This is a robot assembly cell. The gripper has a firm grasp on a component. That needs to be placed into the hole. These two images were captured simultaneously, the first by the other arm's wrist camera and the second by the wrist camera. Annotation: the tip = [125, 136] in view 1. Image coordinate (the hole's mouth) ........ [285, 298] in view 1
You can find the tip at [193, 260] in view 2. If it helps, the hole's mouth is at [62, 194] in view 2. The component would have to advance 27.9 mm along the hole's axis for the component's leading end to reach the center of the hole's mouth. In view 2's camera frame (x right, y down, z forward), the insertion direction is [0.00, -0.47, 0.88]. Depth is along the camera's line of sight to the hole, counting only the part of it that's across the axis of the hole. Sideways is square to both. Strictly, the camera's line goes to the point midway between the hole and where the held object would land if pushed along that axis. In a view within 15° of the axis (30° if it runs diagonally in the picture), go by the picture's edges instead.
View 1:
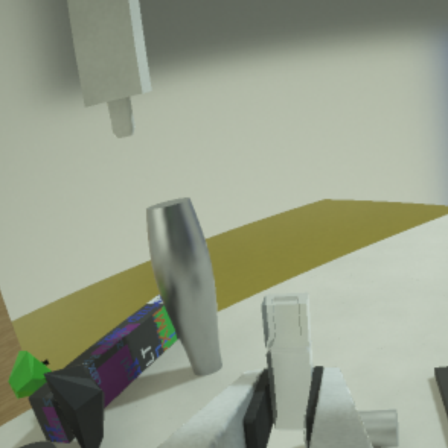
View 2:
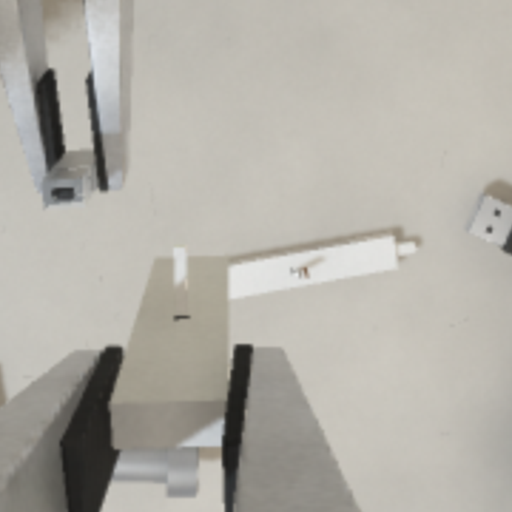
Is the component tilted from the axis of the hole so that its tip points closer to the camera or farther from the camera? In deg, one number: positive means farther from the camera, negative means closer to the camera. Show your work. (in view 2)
If it were straight, the component would be seen about 19° from end-on
It's seen about 13° from end-on
Its tail end leans 19 - 13 = 6° closer to the camera, so its tip points farther from the camera
=> 6
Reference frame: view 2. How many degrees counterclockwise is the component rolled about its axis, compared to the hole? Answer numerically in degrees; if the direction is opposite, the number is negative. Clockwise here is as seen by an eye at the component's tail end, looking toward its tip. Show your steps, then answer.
Across its tip, its midline runs from [185, 260] to [202, 260]
Matched to the hole, that would run from [185, 261] to [202, 260]
So it's rolled about 2° clockwise
=> -2
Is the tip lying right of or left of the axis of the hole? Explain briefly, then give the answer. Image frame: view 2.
Tip at [193, 260], hole at [62, 194]
Gap along the axis ≈ 27.9 mm
Pushed straight in, it lands at [207, 206]
Its miss has a component of 135.0 px right
Scale that way ≈ 5.98 px/mm
Offset = 135.0 / 5.98 = 22.6 mm
=> Right
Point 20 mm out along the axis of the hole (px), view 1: [276, 172]
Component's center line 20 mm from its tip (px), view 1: [105, 16]
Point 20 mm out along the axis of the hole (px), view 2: [36, 229]
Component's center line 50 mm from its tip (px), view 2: [176, 380]
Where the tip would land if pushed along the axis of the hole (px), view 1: [148, 299]
